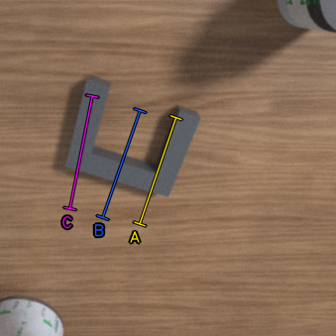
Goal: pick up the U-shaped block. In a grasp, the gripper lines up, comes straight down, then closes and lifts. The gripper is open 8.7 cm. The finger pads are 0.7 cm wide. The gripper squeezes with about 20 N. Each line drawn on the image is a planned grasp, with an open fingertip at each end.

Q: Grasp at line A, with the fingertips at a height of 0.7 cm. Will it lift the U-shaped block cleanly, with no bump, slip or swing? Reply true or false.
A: false
